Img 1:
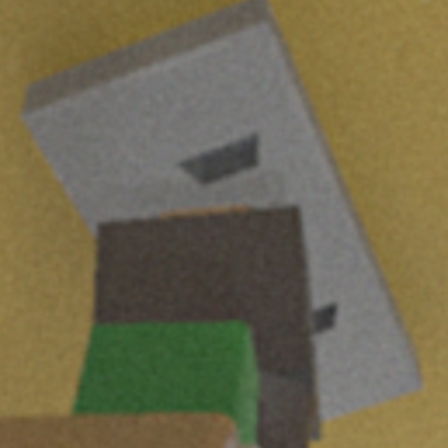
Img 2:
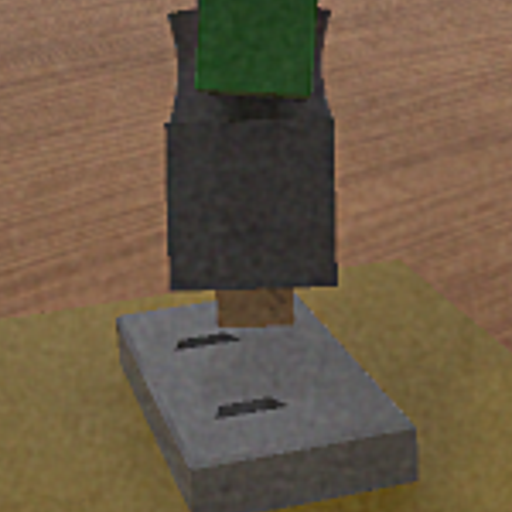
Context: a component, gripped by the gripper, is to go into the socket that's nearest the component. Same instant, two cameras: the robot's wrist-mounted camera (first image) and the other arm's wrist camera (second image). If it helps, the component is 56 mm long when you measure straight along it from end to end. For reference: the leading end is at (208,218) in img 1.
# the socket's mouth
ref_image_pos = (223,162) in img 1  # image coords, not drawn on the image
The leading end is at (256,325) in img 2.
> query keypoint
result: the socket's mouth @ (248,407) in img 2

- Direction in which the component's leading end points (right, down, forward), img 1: [-0.09, -0.85, 0.52]
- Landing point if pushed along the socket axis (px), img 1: (209,167)

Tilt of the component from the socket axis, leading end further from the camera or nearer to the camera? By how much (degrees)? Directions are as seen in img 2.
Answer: Nearer, 15°

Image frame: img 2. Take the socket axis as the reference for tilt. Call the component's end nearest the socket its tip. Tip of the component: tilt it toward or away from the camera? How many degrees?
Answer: Away, 15°
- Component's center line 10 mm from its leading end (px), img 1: (209,284)
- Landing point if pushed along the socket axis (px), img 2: (262,405)
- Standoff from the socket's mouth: 12 mm

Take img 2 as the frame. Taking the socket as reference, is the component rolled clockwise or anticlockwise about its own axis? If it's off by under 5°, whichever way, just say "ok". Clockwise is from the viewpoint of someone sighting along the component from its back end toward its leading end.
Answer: Clockwise

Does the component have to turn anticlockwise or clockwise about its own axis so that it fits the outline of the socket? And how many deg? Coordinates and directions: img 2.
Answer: Anticlockwise, 16°
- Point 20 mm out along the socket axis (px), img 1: (223,250)

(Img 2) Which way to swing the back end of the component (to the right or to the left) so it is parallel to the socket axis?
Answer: Left

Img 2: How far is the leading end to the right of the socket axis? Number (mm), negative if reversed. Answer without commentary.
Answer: 2
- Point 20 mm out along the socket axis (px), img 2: (238,273)
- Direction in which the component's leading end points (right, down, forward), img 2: [0.02, 0.99, 0.10]
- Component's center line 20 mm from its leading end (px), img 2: (251,181)
